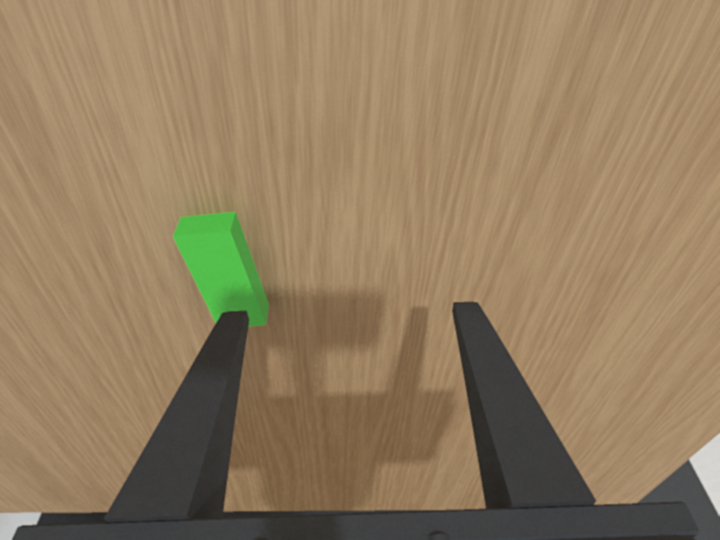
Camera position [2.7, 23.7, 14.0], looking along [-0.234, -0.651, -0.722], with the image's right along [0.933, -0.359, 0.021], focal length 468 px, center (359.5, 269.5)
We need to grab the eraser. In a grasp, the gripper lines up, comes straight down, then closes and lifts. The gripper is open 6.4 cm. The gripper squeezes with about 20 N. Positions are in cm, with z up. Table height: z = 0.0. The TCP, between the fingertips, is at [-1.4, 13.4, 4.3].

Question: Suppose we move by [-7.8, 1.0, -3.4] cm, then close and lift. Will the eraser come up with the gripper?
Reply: No
